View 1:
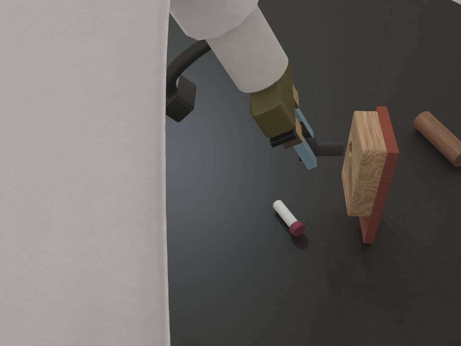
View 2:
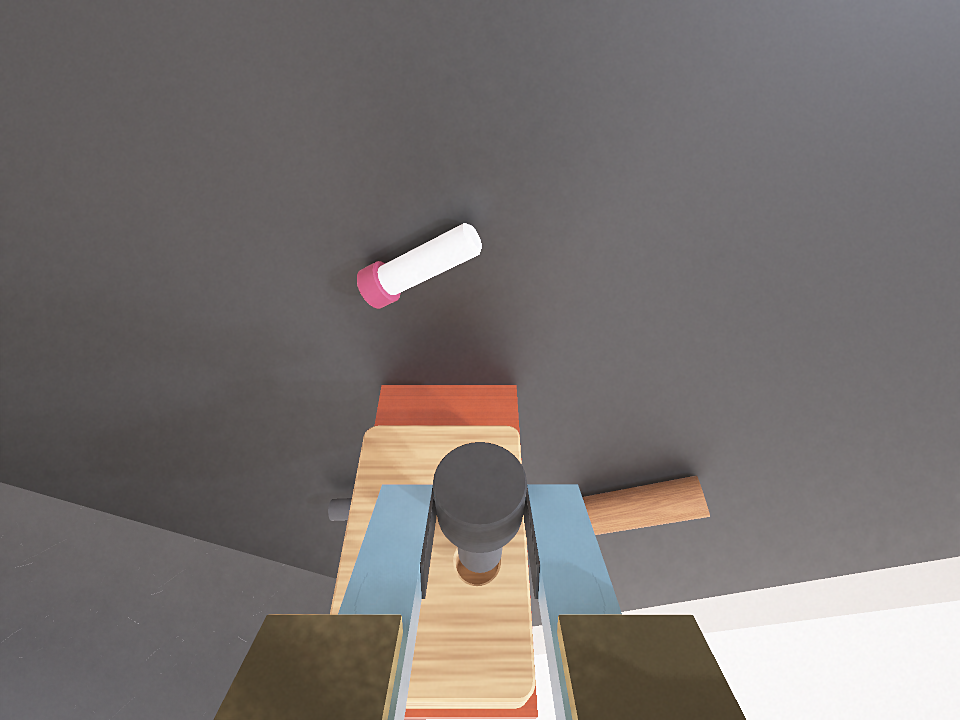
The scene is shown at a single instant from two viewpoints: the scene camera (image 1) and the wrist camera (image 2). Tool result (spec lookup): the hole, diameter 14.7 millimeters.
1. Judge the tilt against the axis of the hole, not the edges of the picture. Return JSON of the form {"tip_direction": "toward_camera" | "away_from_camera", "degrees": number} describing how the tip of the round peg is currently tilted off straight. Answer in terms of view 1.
{"tip_direction": "toward_camera", "degrees": 2}
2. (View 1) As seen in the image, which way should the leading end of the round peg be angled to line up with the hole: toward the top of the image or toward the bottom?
bottom
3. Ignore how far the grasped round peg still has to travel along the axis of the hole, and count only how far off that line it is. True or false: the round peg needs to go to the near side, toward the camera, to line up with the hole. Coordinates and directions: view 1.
True
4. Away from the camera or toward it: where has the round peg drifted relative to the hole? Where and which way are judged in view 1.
Away from it
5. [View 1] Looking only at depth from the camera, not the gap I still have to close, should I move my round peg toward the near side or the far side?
Toward the near side.
